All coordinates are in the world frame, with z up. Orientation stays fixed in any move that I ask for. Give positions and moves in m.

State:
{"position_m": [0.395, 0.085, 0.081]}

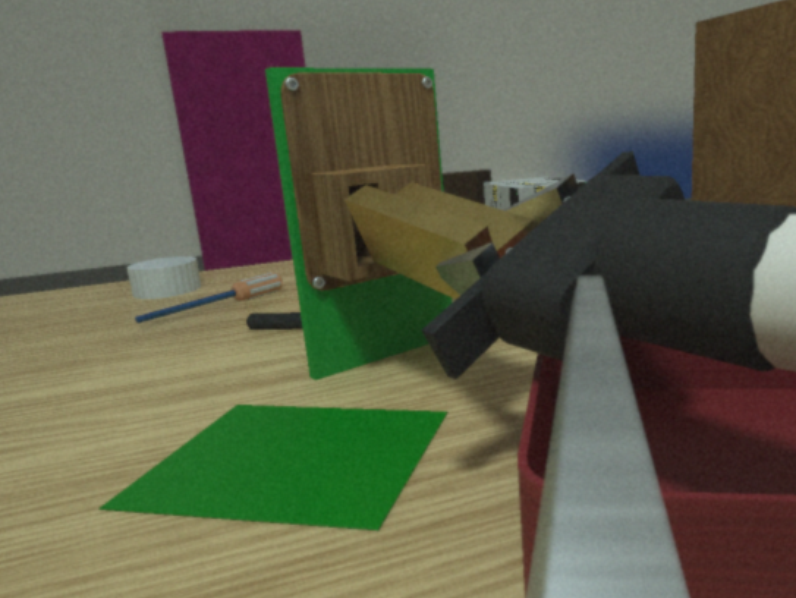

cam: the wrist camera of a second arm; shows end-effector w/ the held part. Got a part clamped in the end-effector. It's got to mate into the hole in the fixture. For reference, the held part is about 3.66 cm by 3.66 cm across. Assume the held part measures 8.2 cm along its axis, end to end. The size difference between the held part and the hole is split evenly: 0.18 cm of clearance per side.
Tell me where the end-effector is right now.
[0.395, 0.085, 0.081]
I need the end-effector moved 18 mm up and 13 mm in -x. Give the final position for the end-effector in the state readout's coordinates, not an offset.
[0.382, 0.085, 0.099]
